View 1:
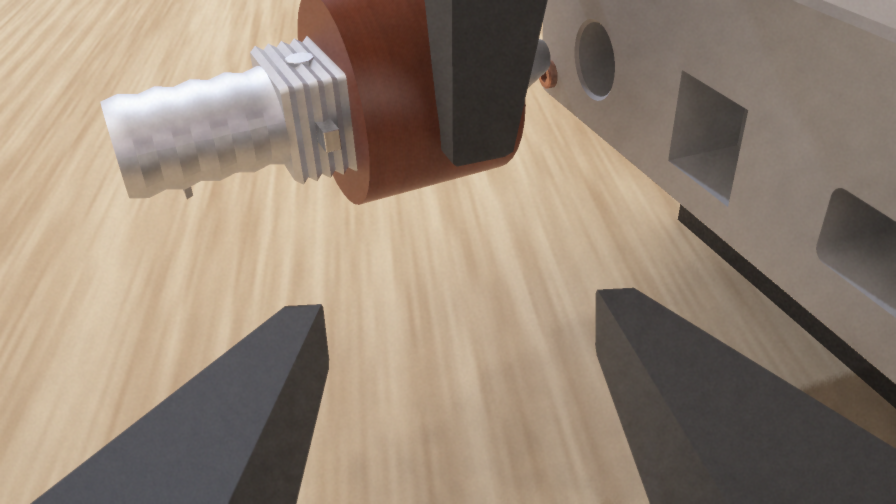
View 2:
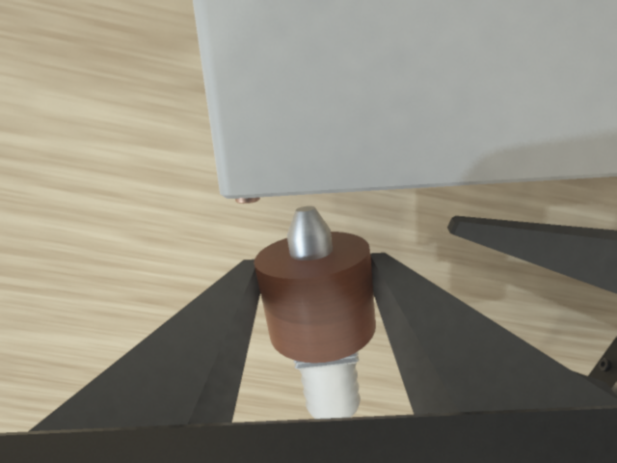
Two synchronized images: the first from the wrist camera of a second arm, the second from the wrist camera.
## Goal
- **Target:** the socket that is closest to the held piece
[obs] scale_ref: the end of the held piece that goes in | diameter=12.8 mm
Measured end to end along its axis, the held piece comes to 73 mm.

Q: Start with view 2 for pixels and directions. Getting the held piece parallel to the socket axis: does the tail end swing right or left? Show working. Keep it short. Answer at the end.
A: Tip at (305, 208)
50 mm back along its center line: (325, 352)
If it were straight, that would be at (313, 354)
The difference has a component of 12.1 px right
At about 3.0 px/mm, that's 12.1 / 3.0 = 4.0 mm
Its tail end leans asin(4.0 / 50) = 5° that way, so its tip points left
Final answer: left
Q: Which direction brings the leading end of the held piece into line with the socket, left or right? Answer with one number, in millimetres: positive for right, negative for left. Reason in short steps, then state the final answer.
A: Tip at (305, 208), socket at (313, 176)
Gap along the axis ≈ 8.8 mm
Pushed straight in, it lands at (303, 177)
Its miss has a component of 10.6 px left
Scale that way ≈ 3.6 px/mm
Offset = 10.6 / 3.6 = 2.9 mm
Final answer: 2.9
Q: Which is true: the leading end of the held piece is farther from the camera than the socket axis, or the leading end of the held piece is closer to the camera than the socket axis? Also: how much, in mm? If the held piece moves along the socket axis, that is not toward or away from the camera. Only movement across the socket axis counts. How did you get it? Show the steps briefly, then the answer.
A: View 2: tip at (305, 208), socket at (313, 176)
View 1: tip at (542, 55), socket at (593, 60)
Let g be the gap along the axis, d the offset away from view 2's camera, and s the offset to the right in view 2
s ≈ -2.9 mm
In view 2 it looks 8.9 mm out along the axis: 0.99 g - 0.16 d = 8.9
In view 1 it looks -2.4 mm across the axis (down is positive): 0.91 d + 0.4 s = -2.4
Solving: g = 8.8 mm, d = -1.4 mm
Final answer: 1.4 mm closer
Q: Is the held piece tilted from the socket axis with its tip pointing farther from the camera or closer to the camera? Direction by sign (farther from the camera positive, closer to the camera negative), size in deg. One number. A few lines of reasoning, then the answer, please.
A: Tip at (305, 208)
50 mm back along its center line: (325, 352)
If it were straight, that would be at (313, 354)
The difference has a component of 1.2 px farther from the camera
At about 1.97 px/mm, that's 1.2 / 1.97 = 0.6 mm
Its tail end leans asin(0.6 / 50) = 1° that way, so its tip points closer to the camera
Final answer: -1
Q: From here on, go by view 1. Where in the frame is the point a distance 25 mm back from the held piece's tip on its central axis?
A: (413, 84)
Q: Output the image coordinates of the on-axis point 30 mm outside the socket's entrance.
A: (436, 88)
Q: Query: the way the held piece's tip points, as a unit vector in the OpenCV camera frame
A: [0.91, -0.27, 0.33]
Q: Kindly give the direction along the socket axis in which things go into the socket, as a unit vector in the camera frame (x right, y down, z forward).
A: [0.94, -0.22, 0.27]
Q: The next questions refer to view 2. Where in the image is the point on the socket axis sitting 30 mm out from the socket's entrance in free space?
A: (318, 273)
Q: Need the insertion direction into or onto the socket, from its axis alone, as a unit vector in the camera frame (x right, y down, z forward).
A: [-0.06, -0.94, -0.32]
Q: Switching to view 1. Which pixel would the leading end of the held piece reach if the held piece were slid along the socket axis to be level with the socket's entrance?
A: (586, 48)
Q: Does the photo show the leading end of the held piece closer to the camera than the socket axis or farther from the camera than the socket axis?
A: farther
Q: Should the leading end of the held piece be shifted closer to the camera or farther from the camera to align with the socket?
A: closer
